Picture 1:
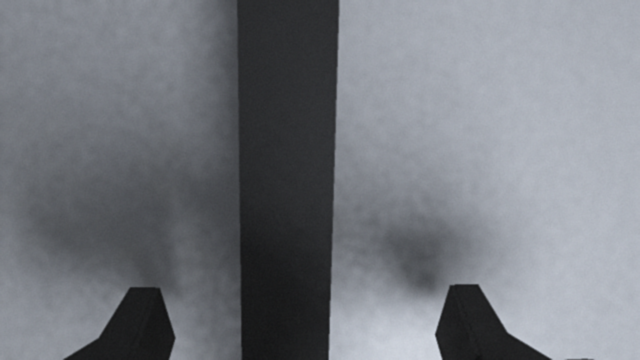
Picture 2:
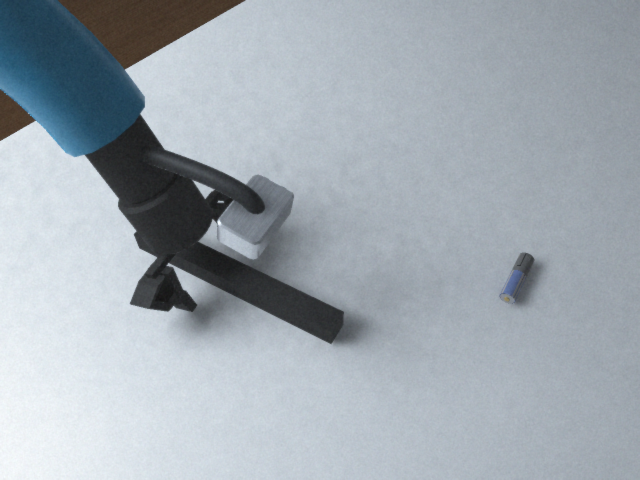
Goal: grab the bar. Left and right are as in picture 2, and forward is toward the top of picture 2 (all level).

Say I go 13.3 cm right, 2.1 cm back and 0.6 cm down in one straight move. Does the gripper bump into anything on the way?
Yes.
